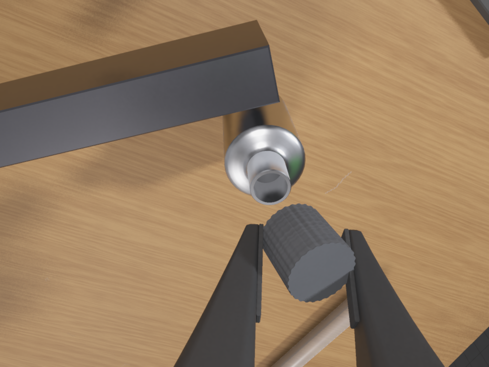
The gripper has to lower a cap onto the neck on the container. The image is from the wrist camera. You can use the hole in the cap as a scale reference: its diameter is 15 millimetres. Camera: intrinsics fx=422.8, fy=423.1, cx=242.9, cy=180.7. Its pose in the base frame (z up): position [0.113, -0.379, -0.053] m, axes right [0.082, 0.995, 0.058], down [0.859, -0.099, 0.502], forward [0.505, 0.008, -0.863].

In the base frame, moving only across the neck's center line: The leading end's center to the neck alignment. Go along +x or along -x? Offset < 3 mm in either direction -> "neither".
neither
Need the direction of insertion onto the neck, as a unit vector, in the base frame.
[0.00, 0.00, -1.00]
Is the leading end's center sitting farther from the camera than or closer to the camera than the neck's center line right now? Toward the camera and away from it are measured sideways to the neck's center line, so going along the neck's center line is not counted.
farther
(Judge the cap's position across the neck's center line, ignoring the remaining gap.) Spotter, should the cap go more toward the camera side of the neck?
Yes
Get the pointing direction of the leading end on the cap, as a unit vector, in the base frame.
[-0.02, -0.27, -0.96]
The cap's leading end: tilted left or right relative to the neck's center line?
left
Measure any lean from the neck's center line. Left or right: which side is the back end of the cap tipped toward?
Right
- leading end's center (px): (291, 231)
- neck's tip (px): (270, 188)
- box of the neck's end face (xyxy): [249, 169, 291, 205]
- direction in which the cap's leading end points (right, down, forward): [-0.33, -0.47, 0.82]
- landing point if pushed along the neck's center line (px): (280, 188)
